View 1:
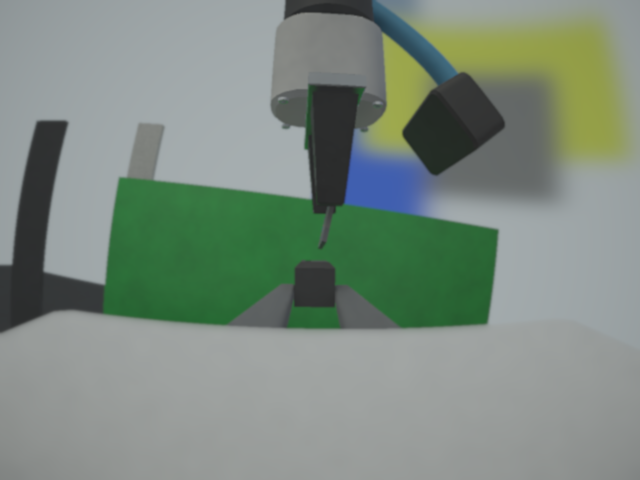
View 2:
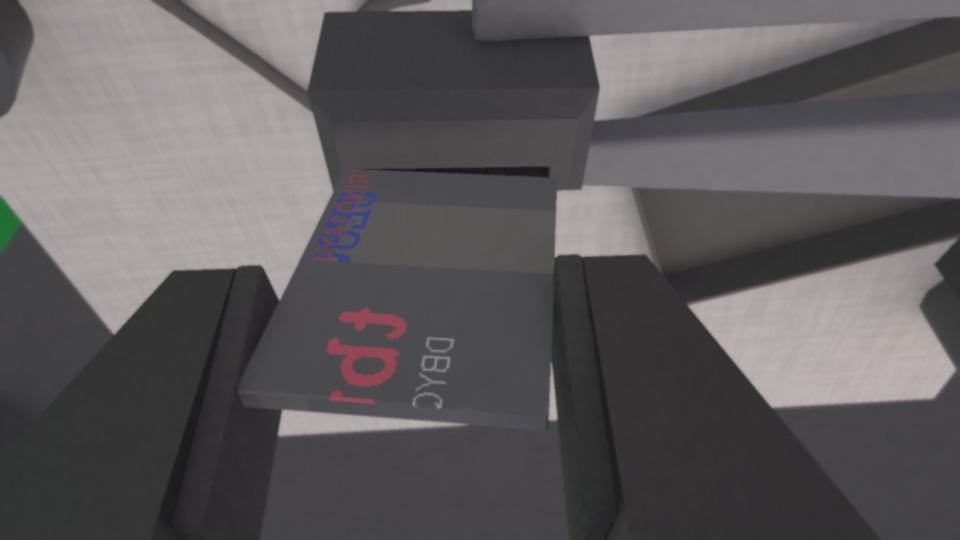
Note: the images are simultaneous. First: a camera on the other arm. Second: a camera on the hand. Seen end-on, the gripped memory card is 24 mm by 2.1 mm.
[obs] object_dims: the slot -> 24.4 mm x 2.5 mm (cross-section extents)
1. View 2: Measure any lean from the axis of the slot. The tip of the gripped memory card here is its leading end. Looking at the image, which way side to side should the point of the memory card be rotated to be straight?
Left
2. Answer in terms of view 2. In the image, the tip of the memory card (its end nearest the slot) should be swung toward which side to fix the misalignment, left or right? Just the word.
left
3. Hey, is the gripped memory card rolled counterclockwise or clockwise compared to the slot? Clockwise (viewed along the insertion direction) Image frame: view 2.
counterclockwise
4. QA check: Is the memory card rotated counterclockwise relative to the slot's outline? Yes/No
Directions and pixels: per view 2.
Yes
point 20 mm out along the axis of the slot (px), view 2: [453, 306]
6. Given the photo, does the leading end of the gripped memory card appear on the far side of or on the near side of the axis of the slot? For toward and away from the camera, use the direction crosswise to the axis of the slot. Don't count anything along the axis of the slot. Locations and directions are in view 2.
near side
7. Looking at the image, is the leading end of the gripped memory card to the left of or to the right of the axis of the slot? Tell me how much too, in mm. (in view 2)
0.5 mm left
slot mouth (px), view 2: [454, 174]
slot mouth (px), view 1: [308, 260]
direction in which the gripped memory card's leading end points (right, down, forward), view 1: [-0.22, 0.96, -0.17]
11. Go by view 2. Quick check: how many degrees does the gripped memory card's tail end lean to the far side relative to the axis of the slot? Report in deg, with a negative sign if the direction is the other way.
-12
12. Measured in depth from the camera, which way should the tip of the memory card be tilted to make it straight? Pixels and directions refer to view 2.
Toward the camera
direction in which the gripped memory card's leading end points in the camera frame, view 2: [0.11, -0.65, 0.75]
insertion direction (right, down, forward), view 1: [-0.01, 1.00, -0.04]
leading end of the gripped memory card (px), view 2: [450, 180]
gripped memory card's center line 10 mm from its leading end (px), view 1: [326, 225]
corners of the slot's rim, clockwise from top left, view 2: [356, 169], [550, 166], [549, 180], [359, 183]
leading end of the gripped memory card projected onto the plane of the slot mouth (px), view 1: [321, 261]
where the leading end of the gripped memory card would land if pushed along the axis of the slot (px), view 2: [450, 137]
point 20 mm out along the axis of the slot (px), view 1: [308, 217]
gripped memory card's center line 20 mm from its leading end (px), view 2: [418, 302]
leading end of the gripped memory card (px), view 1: [321, 245]
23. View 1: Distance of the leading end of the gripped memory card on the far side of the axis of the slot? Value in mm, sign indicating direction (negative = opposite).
+0.4
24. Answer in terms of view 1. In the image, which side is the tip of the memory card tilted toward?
Left
